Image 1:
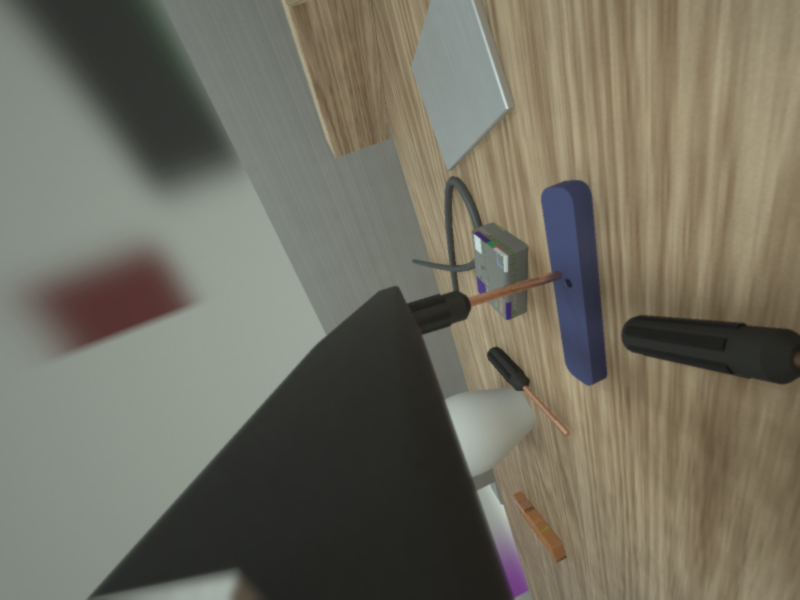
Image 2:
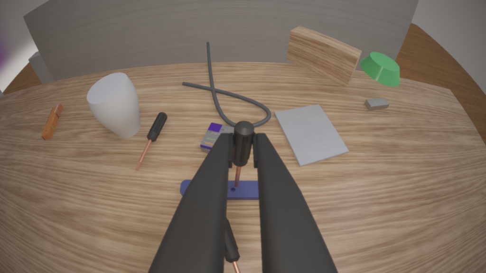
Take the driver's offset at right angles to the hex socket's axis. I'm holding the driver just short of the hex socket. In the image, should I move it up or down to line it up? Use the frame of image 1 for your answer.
down
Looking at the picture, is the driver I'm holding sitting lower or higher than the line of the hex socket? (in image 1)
higher
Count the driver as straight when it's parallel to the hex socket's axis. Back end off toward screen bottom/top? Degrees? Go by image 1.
Toward screen top, 5.9°
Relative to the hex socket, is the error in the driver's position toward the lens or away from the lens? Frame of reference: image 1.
Away from the lens
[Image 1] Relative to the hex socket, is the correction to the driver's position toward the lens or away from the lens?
Toward the lens
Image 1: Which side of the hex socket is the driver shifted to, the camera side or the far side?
The far side, 2.2 mm.
